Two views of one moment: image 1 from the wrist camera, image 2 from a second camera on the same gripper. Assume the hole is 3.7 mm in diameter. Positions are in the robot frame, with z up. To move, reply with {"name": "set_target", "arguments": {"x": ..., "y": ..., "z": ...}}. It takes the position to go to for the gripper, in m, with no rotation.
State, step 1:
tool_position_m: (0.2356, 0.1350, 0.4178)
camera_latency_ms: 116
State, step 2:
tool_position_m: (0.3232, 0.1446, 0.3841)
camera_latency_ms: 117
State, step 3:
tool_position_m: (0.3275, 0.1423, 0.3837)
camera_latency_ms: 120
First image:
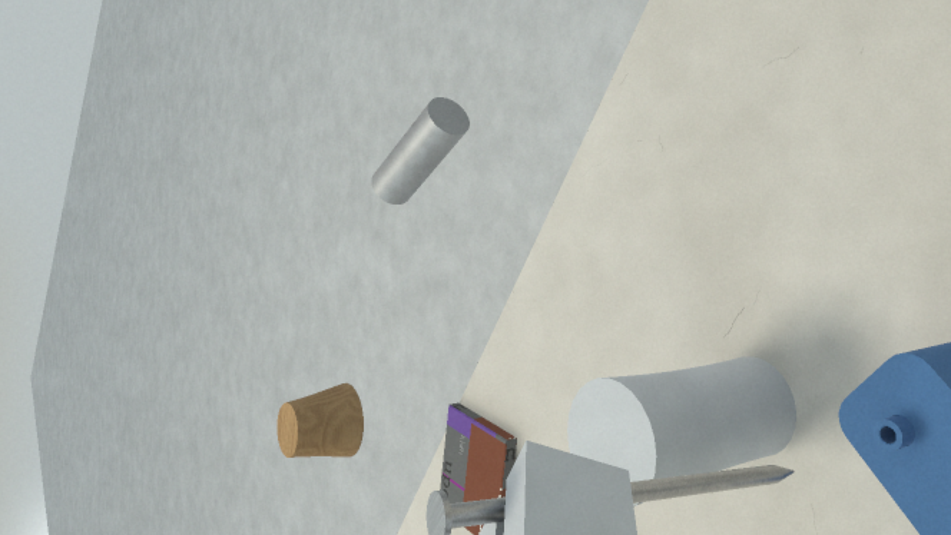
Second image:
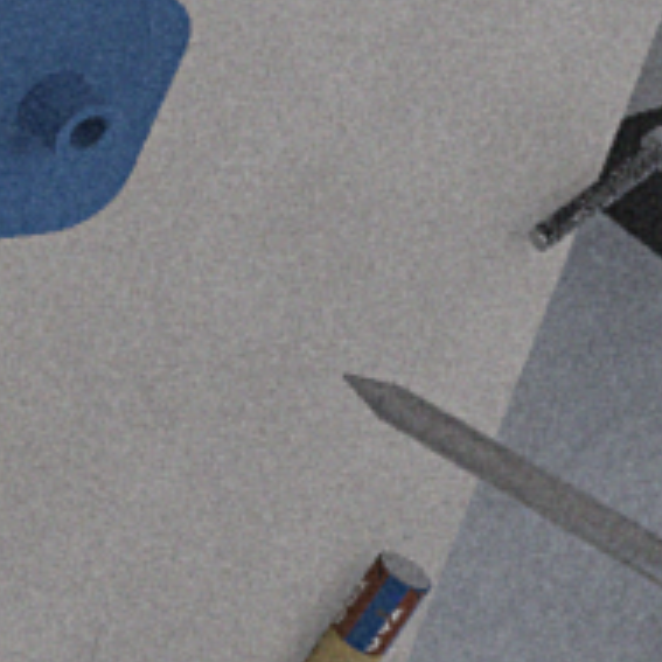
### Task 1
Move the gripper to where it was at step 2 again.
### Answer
{"name": "set_target", "arguments": {"x": 0.3232, "y": 0.1446, "z": 0.3841}}
